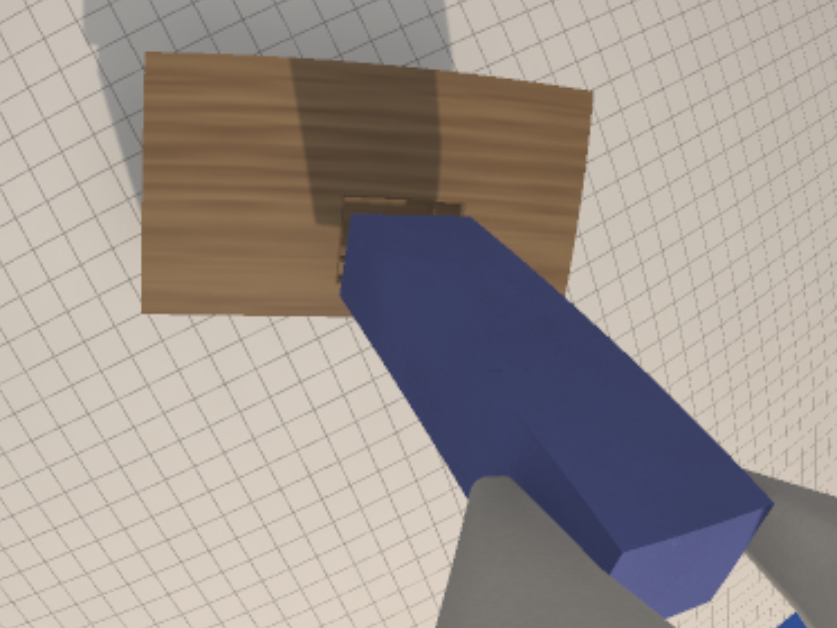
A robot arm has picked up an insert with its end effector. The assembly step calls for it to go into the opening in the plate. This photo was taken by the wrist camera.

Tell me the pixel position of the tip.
(405, 255)
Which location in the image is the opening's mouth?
(401, 241)
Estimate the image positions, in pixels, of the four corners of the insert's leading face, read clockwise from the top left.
(351, 214), (470, 216), (453, 292), (339, 295)
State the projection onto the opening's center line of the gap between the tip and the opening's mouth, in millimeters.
14.0 mm
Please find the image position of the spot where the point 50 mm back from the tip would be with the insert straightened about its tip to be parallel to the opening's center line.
(495, 336)
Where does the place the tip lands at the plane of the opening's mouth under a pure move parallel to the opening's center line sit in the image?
(388, 240)
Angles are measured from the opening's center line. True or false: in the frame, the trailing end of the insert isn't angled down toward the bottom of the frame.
False
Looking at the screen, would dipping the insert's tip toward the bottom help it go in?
Yes
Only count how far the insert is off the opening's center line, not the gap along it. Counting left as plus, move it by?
-3.6 mm
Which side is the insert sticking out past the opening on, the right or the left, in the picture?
left
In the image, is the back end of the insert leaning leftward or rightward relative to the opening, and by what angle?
Rightward, 5.7°
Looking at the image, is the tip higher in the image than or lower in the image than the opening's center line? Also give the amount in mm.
Higher, 0.4 mm
